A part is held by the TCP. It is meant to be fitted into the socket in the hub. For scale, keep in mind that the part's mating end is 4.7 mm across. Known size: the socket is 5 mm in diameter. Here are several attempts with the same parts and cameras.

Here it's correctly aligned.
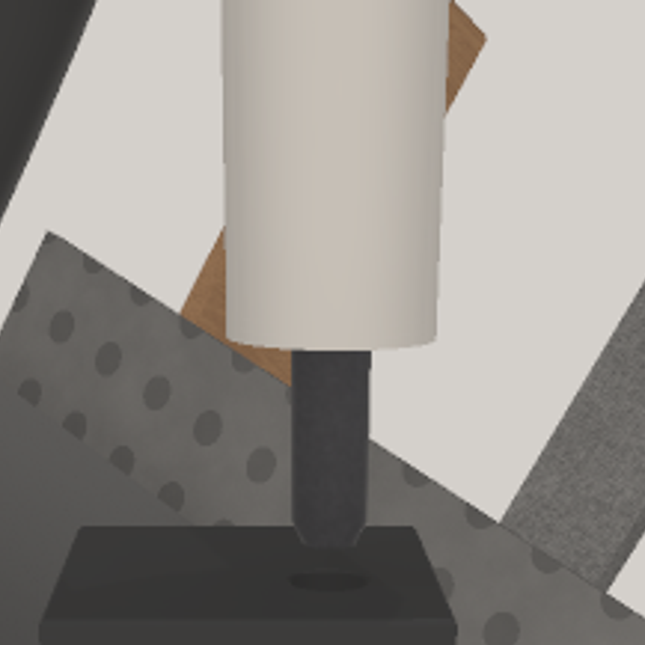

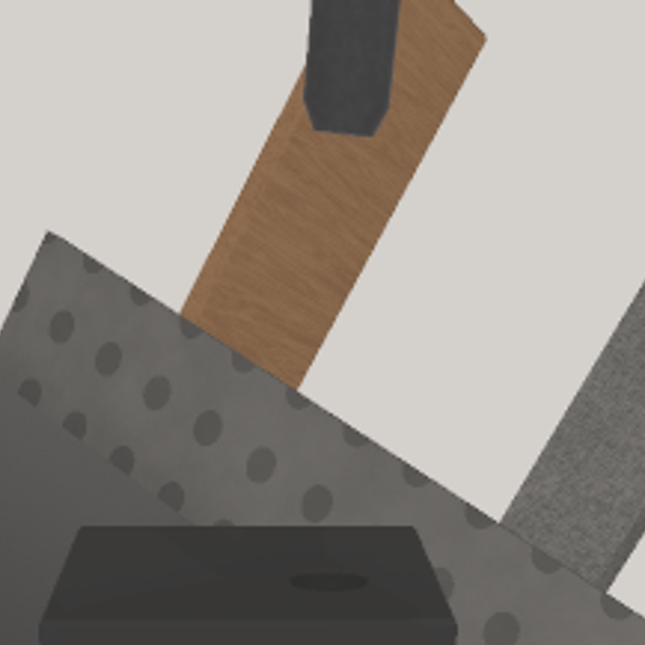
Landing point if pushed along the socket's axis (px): [336, 587]

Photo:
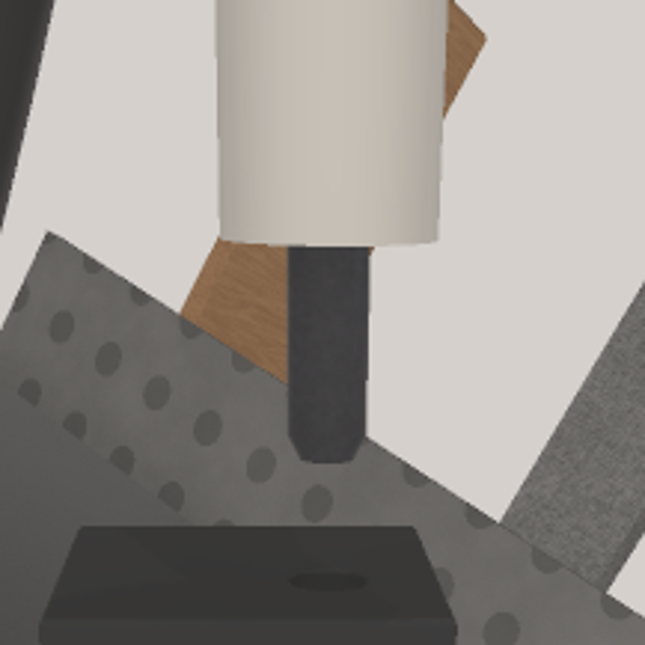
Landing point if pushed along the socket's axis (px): [325, 586]

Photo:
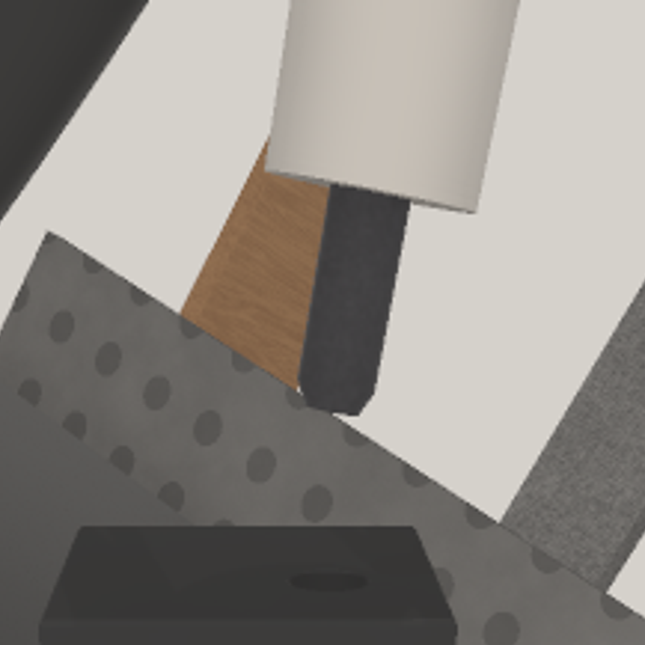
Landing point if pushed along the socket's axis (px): [329, 580]

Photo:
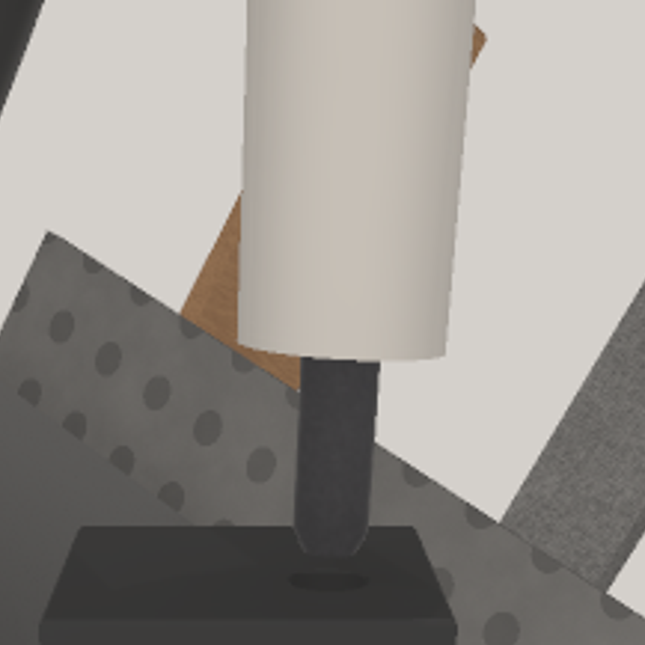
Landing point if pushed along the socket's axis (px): [329, 580]

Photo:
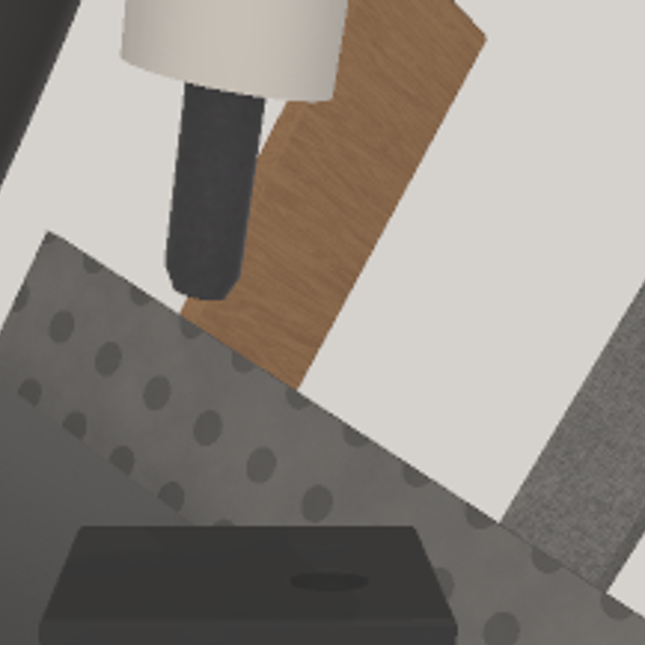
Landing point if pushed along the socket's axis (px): [206, 554]

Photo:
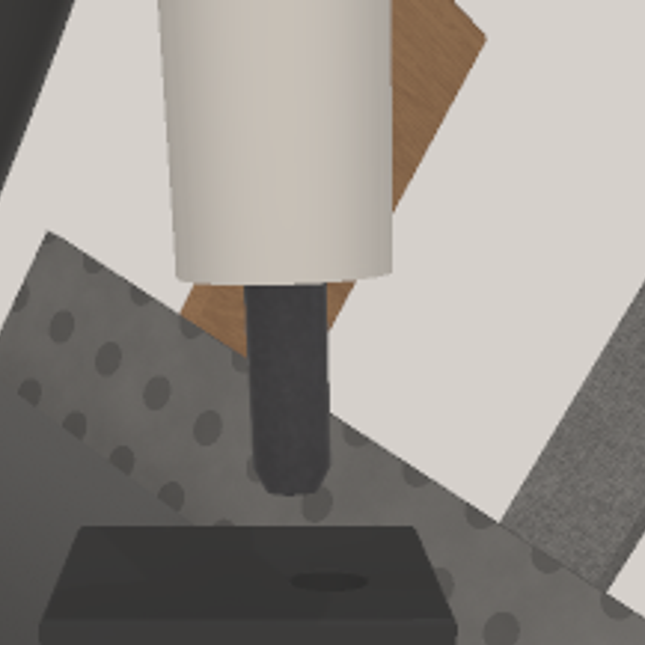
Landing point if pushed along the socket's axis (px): [292, 586]
